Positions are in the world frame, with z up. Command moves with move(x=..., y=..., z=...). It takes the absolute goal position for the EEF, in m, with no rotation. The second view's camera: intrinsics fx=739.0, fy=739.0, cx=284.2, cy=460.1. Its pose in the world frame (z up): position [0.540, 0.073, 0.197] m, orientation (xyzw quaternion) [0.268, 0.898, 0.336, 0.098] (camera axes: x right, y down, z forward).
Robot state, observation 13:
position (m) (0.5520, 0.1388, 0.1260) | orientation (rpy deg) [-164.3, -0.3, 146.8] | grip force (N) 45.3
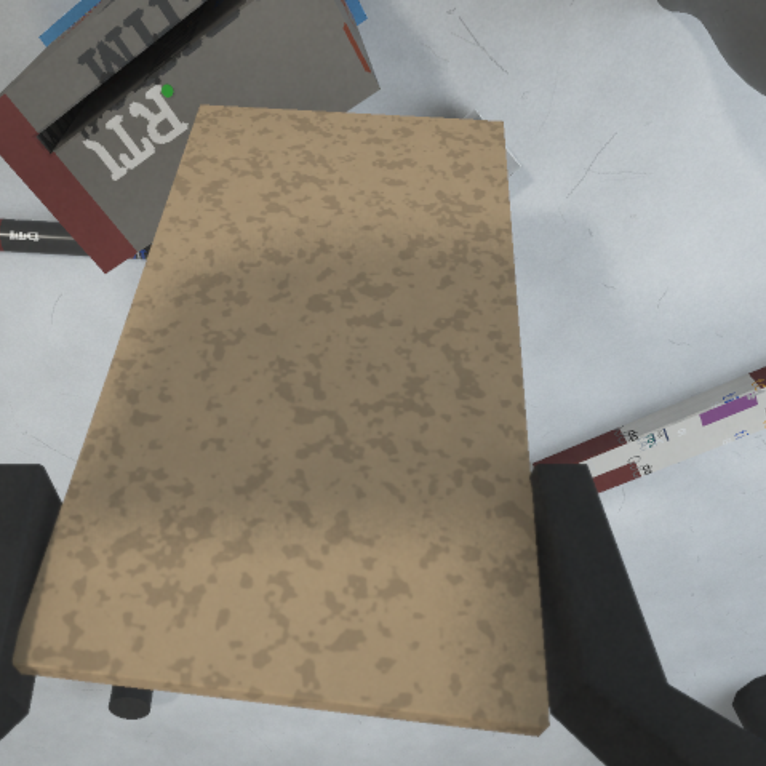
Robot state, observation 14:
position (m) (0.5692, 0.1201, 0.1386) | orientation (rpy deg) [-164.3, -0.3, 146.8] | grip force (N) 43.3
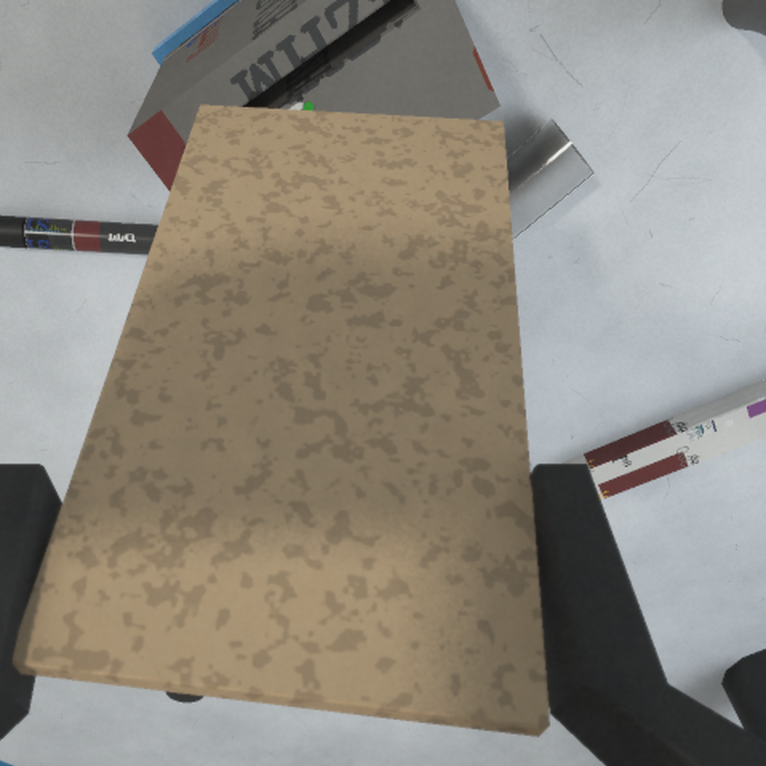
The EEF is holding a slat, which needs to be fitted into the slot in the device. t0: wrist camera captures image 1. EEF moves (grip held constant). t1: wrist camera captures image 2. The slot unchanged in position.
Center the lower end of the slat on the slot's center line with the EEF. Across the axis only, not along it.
move(x=0.5764, y=0.1155, z=0.1386)
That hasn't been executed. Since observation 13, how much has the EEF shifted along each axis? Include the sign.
(0.0172, -0.0187, 0.0126)
